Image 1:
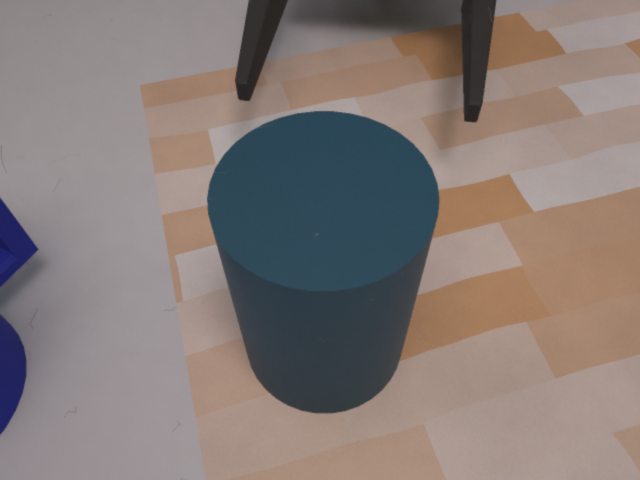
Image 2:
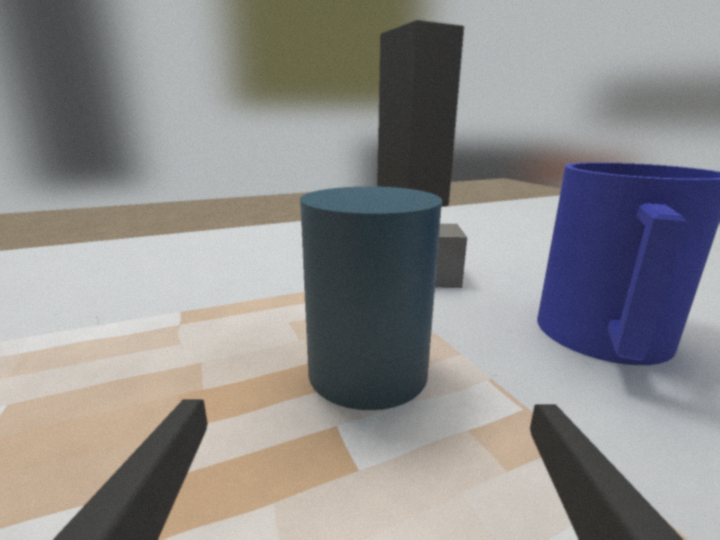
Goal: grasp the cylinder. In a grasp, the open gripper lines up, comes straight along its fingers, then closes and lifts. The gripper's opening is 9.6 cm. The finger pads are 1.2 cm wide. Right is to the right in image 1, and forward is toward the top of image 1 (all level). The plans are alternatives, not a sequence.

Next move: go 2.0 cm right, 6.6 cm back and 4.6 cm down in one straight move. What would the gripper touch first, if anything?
The table

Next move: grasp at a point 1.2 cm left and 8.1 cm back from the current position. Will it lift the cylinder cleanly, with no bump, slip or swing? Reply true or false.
true

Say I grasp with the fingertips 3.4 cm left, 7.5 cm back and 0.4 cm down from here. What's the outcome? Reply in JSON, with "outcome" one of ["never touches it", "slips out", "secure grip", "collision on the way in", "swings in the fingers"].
{"outcome": "collision on the way in"}
